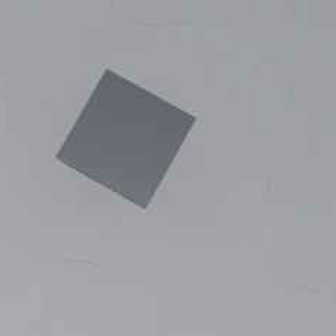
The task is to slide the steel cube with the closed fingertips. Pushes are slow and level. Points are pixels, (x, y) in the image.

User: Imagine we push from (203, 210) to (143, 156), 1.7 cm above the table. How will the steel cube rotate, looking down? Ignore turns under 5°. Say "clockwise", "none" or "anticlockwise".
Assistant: none
